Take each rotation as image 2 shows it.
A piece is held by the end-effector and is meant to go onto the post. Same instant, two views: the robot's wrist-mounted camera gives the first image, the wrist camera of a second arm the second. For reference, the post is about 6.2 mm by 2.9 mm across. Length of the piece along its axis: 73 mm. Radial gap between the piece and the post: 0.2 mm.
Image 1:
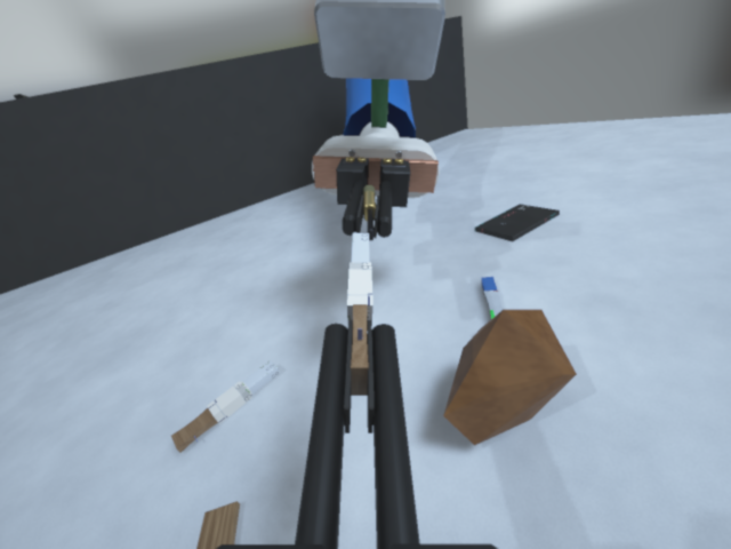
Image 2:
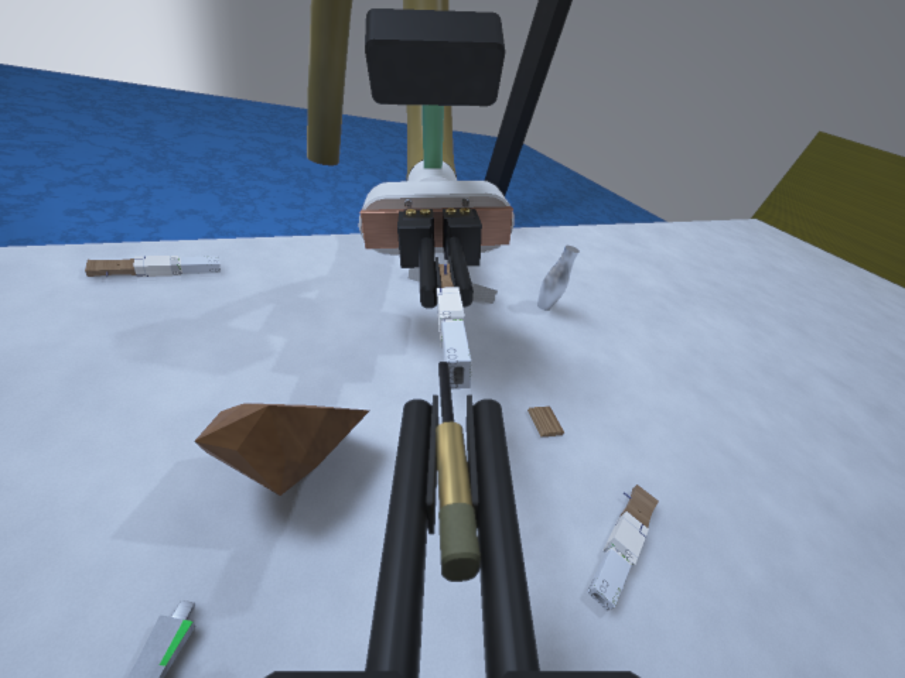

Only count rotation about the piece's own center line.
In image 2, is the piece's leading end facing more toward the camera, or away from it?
Toward
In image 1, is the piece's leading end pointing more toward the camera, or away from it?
Away
